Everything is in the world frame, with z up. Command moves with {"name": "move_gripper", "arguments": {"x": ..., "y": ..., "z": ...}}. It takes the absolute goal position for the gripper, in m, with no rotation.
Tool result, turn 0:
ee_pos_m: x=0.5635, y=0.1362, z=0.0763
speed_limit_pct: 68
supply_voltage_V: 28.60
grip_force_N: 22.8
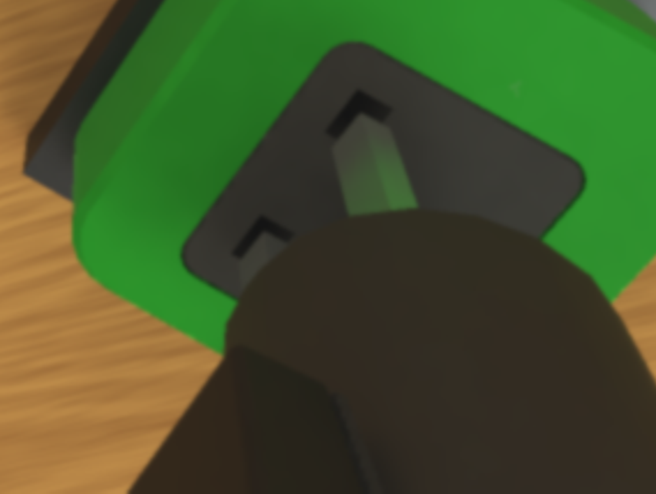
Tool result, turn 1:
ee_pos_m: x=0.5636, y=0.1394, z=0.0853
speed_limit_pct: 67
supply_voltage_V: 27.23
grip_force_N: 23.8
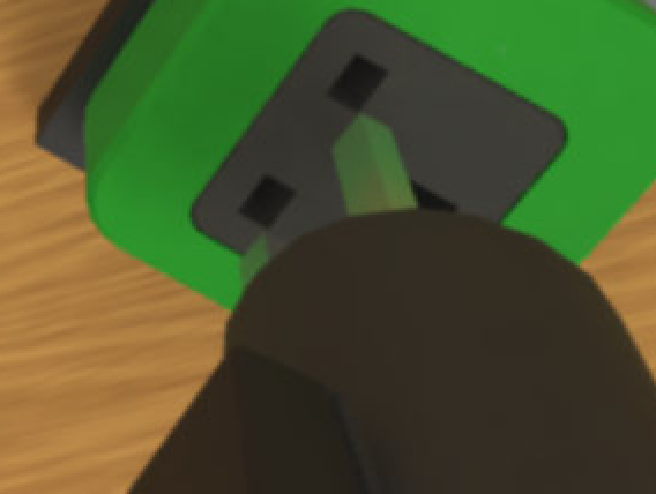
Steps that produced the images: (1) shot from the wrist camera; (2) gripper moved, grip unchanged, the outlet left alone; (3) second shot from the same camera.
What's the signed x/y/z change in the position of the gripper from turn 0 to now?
x=0.0001, y=0.0032, z=0.0090
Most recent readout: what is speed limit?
67%
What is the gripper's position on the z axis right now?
0.0853 m
